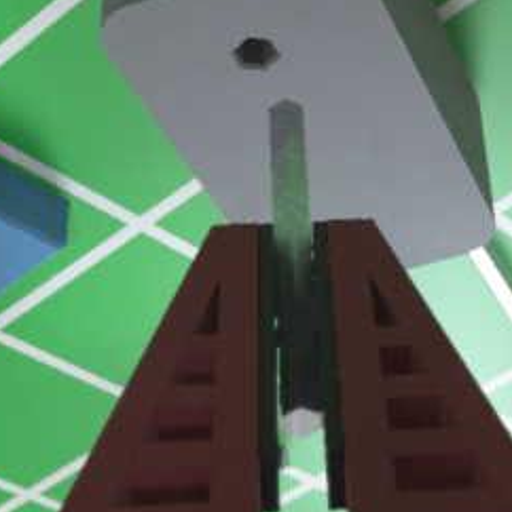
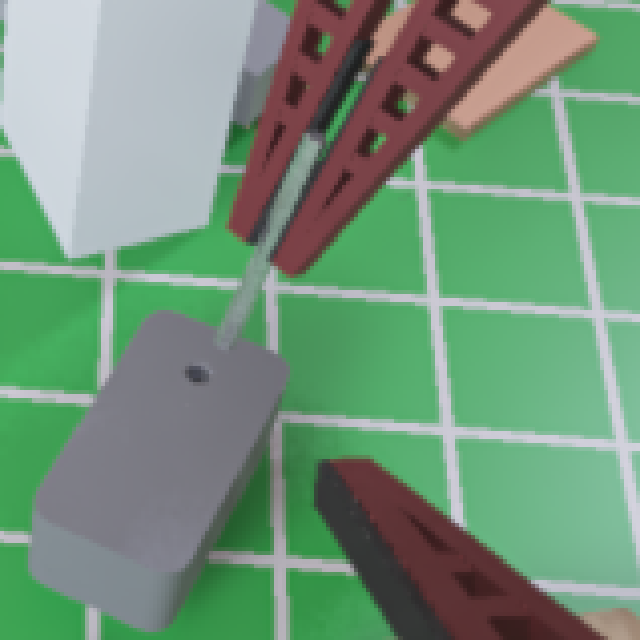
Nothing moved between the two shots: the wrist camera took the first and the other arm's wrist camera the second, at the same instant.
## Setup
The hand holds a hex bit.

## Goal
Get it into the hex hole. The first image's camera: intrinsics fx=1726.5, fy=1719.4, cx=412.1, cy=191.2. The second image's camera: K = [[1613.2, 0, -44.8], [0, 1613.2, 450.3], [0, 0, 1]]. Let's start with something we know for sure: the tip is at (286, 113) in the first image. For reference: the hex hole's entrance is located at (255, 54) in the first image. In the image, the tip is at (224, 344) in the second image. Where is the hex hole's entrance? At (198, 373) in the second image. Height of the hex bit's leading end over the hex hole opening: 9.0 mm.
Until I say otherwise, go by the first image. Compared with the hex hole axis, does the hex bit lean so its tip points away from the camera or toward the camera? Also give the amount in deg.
away, 14°

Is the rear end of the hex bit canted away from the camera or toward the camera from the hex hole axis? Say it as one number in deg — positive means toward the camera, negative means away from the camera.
14

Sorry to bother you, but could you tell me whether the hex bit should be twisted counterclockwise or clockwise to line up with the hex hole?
Counterclockwise

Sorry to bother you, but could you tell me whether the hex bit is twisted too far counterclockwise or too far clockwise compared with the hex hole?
Clockwise

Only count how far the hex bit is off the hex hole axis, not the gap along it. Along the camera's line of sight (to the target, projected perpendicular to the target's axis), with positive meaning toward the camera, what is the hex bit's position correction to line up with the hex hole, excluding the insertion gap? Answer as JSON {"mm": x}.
{"mm": -1.3}

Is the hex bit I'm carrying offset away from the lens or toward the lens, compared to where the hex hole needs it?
It's offset toward the lens.
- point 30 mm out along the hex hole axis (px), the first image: (262, 306)
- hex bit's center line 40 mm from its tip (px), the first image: (301, 412)
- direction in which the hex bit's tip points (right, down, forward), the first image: [-0.09, -0.59, 0.80]
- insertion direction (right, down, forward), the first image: [-0.08, -0.77, 0.63]
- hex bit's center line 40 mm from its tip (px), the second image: (314, 142)
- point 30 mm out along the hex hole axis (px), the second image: (227, 250)
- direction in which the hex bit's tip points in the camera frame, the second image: [-0.21, 0.69, 0.69]
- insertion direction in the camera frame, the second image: [-0.02, 0.58, 0.81]
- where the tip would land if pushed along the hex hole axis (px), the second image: (215, 379)
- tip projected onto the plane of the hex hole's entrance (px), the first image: (283, 43)

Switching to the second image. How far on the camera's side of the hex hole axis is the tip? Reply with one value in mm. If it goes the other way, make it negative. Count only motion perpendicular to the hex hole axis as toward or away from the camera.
0.4
